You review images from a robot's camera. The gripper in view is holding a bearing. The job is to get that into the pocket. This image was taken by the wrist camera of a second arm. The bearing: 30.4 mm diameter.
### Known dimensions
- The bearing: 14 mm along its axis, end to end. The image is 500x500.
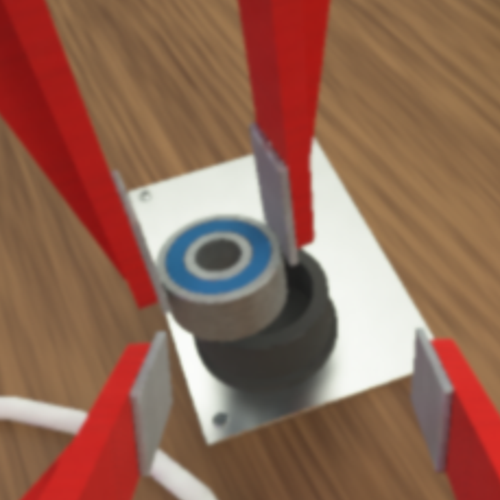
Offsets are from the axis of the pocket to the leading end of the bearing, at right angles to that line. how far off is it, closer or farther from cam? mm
closer, 9 mm
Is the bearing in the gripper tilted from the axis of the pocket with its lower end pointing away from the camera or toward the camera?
toward
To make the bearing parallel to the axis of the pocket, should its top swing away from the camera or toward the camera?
toward
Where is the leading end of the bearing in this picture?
[227, 294]
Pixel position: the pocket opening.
[258, 290]
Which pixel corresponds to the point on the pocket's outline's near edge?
[268, 334]
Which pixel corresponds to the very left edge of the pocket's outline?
[204, 302]
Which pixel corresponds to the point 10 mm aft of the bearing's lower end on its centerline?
[220, 266]
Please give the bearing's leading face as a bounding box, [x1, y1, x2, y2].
[168, 253, 286, 341]
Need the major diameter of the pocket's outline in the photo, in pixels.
111 px
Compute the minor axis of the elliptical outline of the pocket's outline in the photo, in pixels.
85 px
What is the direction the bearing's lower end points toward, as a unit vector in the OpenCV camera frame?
[0.09, 0.63, 0.77]
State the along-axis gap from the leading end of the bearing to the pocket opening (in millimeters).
12 mm
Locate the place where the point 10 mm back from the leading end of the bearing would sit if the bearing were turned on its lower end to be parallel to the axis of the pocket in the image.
[220, 268]
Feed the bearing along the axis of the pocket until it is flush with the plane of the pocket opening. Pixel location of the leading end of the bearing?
[234, 322]
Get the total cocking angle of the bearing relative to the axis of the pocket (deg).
4°
